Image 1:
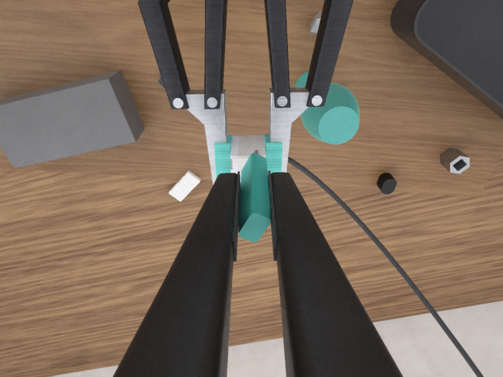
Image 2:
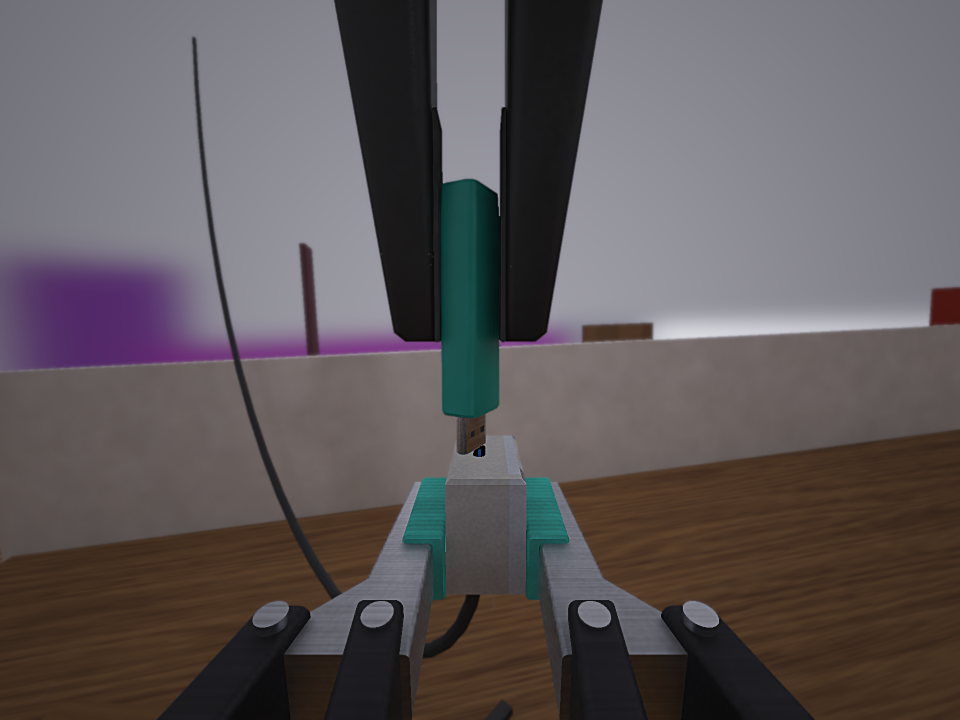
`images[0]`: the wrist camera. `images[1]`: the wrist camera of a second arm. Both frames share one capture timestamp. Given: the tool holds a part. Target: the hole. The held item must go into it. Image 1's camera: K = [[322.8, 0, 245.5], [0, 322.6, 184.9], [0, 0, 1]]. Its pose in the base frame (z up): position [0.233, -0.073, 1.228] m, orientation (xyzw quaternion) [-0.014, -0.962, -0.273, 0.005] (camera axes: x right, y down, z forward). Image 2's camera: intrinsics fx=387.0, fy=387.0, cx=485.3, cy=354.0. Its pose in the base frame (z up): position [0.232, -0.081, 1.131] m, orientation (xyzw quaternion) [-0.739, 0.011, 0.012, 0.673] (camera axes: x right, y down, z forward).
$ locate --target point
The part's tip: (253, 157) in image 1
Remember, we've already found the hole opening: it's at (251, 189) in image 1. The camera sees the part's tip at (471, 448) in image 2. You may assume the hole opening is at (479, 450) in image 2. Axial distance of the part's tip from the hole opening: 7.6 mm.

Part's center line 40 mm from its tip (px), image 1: (254, 215)
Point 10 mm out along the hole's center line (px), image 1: (251, 201)
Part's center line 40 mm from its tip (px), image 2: (471, 225)
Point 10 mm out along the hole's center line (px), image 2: (479, 409)
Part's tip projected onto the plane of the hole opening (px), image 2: (471, 487)
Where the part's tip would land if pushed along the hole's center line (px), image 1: (253, 149)
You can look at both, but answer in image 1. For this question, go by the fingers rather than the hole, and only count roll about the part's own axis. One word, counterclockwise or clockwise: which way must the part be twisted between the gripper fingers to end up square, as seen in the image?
counterclockwise
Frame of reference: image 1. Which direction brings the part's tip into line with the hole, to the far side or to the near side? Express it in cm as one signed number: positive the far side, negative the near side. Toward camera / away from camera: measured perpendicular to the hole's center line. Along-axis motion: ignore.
2.1
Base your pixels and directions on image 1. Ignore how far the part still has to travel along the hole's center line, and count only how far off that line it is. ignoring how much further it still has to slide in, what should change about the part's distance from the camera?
make it farther
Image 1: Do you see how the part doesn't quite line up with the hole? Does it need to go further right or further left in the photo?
It needs to go further left.
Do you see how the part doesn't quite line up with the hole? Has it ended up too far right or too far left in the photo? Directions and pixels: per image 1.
It's ended up too far right.
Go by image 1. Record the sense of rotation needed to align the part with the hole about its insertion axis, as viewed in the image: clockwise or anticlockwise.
anticlockwise
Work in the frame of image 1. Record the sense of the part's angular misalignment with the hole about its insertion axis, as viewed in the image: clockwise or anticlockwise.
clockwise
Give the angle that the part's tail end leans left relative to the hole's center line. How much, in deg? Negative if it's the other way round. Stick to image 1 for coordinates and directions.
0
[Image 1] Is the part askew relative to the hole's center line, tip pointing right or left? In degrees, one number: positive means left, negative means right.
0
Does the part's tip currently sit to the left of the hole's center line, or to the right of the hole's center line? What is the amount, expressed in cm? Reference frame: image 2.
Left, 0.2 cm
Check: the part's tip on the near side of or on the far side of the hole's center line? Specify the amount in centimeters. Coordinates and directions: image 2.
Near side, 2.1 cm
